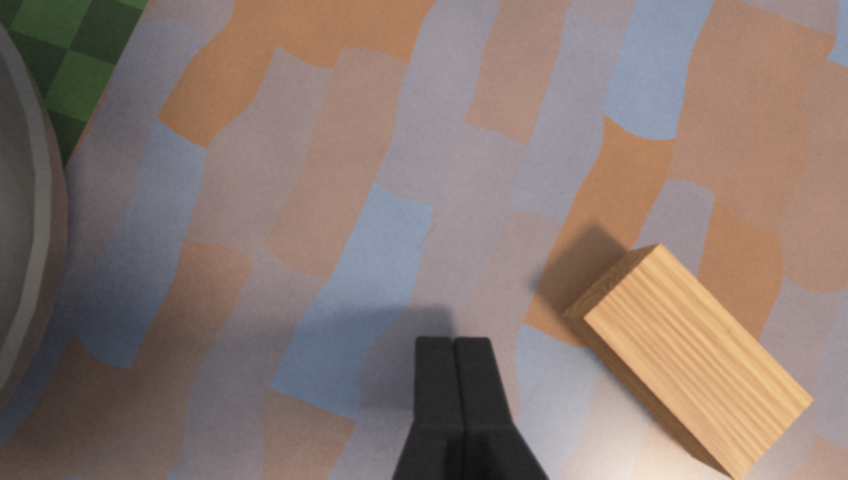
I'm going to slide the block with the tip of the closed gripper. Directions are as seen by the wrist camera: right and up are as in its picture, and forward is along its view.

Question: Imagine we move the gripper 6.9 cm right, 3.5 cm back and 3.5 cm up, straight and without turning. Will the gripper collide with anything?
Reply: No
